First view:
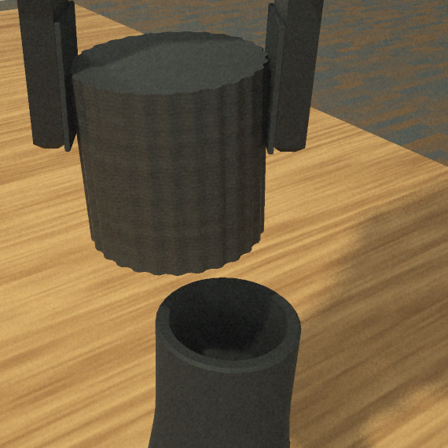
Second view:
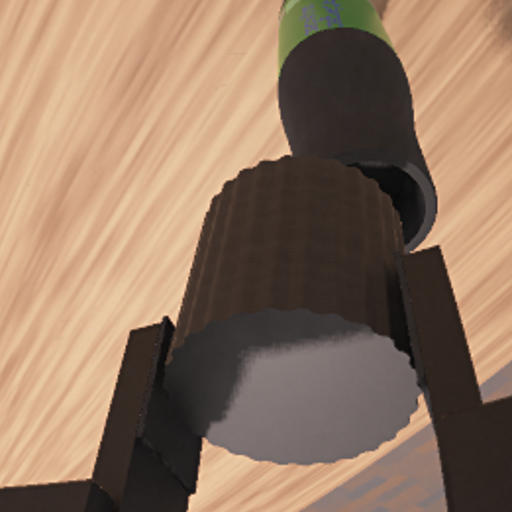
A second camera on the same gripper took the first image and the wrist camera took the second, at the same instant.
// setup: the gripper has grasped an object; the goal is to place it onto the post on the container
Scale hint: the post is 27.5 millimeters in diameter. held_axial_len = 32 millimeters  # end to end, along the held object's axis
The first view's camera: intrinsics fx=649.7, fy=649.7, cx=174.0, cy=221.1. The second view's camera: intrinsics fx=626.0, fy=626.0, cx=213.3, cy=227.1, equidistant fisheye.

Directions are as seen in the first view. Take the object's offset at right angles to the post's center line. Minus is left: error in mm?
-10 mm
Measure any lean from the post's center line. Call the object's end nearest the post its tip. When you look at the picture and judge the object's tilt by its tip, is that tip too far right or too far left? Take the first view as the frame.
The tip is too far right.
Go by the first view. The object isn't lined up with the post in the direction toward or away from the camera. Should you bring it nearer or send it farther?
Nearer
